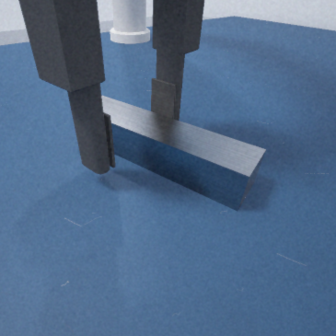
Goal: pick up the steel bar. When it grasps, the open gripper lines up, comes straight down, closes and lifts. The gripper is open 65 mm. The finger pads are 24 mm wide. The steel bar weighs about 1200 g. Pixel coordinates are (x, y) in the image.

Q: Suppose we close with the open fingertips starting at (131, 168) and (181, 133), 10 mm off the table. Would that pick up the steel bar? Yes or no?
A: Yes
